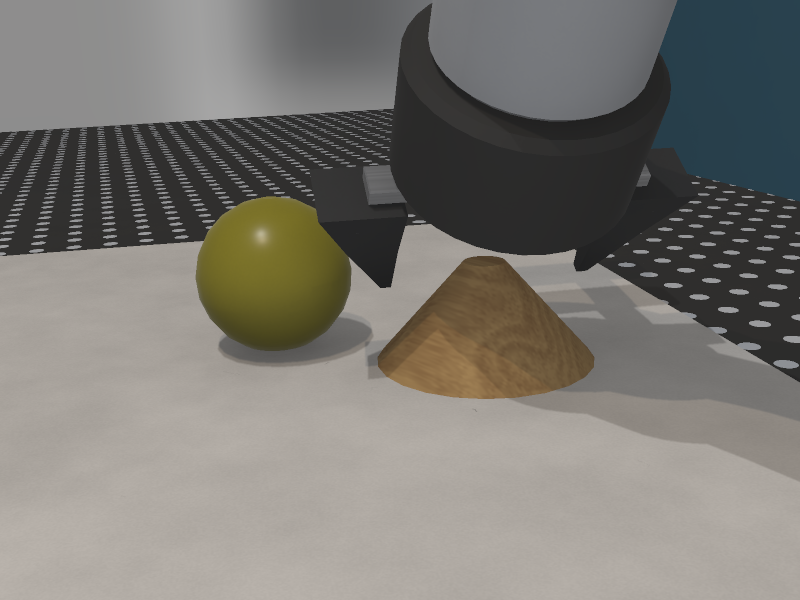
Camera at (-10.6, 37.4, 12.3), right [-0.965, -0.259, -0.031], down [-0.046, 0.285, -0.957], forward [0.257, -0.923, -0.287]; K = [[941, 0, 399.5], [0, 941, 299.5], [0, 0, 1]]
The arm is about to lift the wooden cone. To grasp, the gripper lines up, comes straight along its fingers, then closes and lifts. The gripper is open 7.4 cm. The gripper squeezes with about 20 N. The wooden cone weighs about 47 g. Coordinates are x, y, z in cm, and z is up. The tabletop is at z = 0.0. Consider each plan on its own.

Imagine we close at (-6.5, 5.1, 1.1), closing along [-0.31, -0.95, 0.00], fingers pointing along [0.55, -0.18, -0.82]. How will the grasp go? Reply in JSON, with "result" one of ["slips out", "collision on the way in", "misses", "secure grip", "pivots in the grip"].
{"result": "slips out"}

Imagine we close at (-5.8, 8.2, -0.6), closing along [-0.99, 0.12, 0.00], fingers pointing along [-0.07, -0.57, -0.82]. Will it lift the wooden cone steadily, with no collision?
No
